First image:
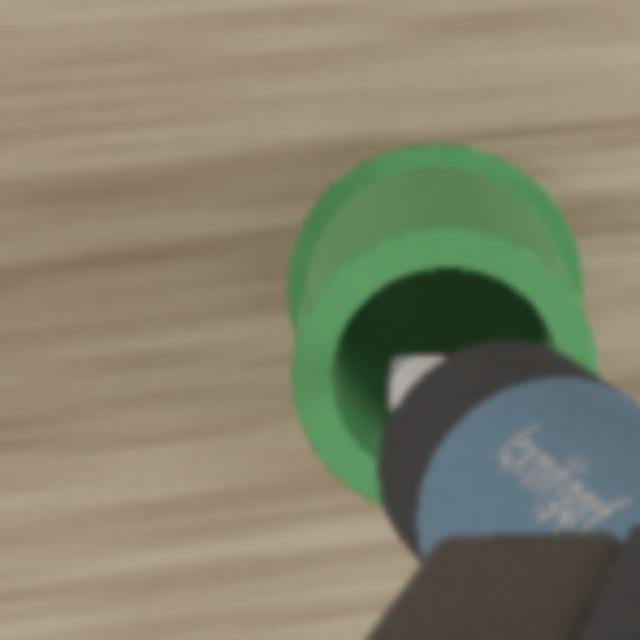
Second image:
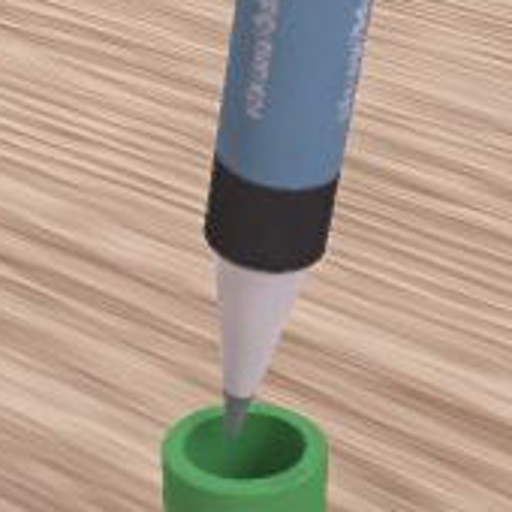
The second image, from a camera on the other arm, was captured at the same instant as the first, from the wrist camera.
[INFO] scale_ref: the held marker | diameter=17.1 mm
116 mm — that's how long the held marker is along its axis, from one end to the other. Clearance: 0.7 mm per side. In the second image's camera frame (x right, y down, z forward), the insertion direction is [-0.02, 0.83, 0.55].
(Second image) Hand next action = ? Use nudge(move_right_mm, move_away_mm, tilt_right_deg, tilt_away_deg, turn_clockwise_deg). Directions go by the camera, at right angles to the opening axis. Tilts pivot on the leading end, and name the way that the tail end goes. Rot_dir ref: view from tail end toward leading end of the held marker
nudge(1.8, -3.3, -8, 7, 0)
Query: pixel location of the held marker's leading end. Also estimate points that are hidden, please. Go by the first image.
(401, 366)
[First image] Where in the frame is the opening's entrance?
(446, 375)
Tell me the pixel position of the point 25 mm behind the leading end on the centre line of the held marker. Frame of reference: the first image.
(469, 430)
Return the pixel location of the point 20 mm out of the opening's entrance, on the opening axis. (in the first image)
(453, 432)
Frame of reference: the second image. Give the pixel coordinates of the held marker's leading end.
(232, 431)
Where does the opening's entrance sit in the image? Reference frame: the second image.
(244, 445)
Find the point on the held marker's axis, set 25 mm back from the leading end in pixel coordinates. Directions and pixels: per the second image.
(254, 298)
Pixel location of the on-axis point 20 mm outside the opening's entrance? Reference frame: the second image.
(243, 328)
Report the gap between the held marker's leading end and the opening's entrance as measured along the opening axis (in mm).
0.3
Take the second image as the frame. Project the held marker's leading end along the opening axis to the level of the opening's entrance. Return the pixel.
(232, 433)
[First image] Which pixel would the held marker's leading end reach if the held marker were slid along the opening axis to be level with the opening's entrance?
(401, 366)
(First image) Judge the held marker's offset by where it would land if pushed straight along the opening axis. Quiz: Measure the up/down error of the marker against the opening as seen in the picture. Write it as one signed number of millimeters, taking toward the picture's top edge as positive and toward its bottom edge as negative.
+1.0 mm
